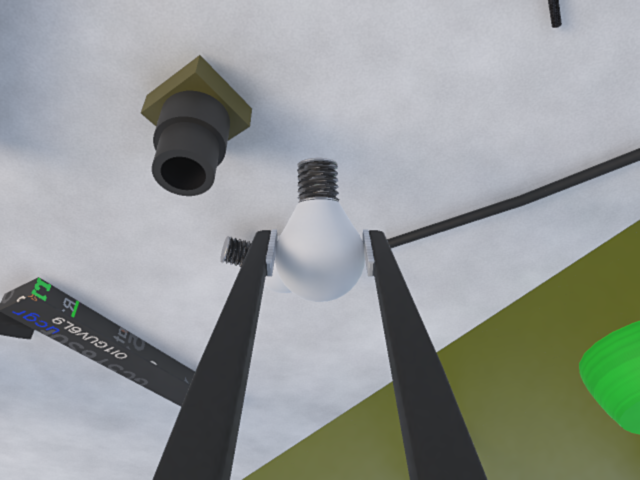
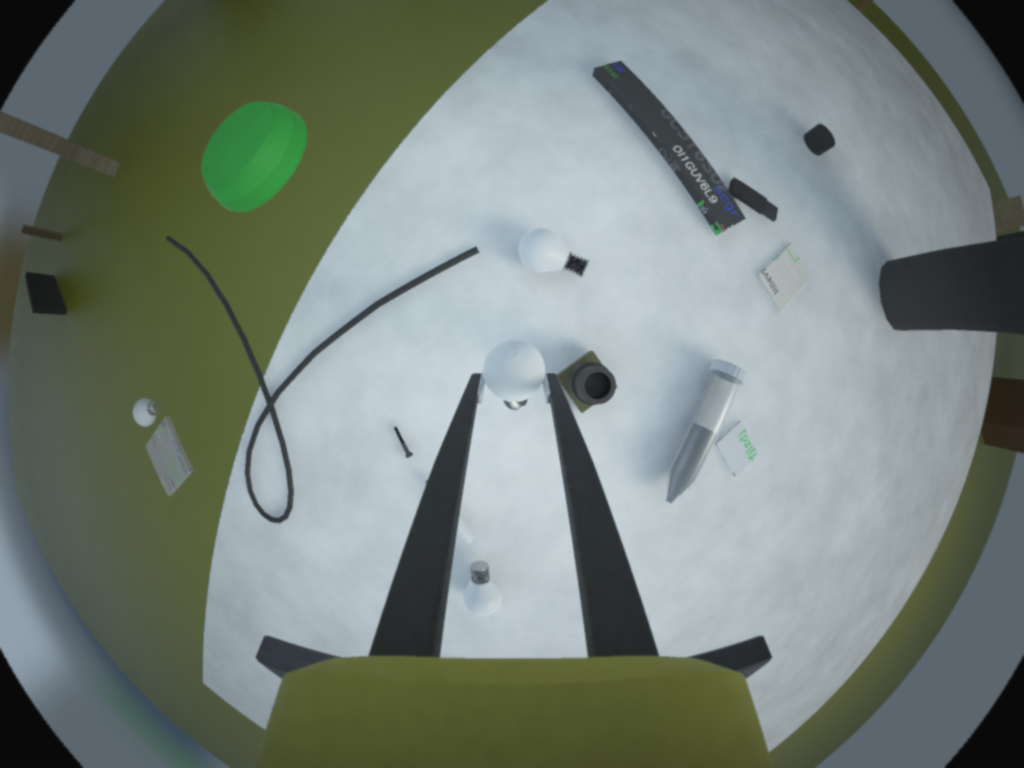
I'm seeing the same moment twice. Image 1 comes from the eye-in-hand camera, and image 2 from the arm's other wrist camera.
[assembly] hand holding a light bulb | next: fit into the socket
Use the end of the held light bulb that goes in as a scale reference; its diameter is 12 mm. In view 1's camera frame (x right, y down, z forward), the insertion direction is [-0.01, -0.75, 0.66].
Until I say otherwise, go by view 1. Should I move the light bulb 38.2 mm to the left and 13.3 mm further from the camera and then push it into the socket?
Not yet. Tilt the light bulb's back end 7° to the left and 32° nearer to the camera, pivoting on its leading end. Then make that move, and push it straight in.
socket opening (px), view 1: [183, 173]
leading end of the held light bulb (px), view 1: [317, 163]
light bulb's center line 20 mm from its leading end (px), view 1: [319, 232]
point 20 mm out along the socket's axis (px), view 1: [172, 222]
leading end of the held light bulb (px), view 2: [515, 399]
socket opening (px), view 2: [598, 385]
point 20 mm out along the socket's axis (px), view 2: [608, 389]
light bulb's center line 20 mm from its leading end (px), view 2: [514, 378]
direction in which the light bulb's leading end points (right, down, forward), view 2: [0.03, 0.48, 0.87]
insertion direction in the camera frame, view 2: [0.01, -0.06, 1.00]
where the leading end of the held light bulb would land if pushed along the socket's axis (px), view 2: [515, 398]
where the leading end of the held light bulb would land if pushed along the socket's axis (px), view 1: [317, 156]

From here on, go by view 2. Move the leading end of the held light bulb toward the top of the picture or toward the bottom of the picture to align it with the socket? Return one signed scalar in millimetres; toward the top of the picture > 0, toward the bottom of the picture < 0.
6.2

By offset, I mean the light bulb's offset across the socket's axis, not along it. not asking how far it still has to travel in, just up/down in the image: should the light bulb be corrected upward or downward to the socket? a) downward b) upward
b
